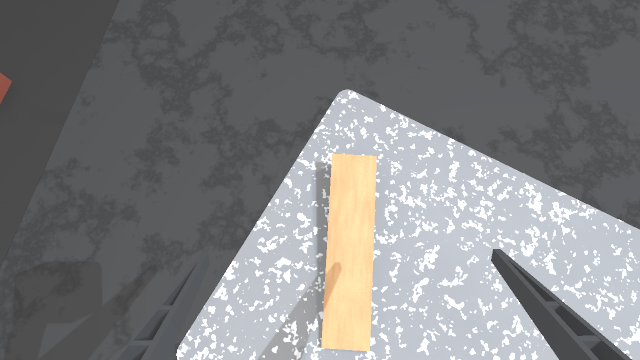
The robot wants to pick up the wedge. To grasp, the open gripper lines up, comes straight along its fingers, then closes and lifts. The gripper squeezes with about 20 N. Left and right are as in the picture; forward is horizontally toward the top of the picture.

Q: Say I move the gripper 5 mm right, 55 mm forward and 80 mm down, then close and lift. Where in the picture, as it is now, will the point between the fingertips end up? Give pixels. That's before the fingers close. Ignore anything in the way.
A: [347, 179]

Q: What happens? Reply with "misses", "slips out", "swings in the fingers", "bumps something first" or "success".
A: misses

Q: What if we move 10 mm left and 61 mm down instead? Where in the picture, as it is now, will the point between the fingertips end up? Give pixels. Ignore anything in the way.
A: [321, 271]

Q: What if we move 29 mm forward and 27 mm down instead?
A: [345, 198]

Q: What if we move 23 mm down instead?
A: [346, 263]

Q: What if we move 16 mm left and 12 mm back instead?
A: [304, 291]
